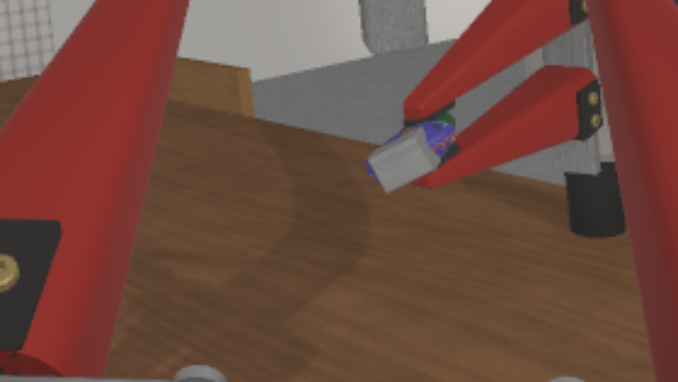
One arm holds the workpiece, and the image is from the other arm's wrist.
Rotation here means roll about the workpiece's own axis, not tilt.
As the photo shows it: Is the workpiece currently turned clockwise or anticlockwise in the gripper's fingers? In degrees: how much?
25° anticlockwise

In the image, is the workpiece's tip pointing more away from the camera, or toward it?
toward
